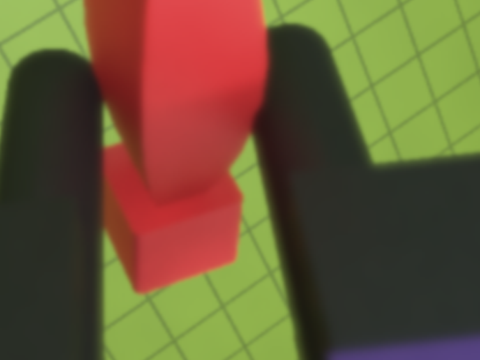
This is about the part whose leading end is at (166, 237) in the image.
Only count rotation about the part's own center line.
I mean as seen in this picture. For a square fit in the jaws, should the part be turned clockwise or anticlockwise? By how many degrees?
Clockwise, 19 deg
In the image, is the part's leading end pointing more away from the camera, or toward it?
Away
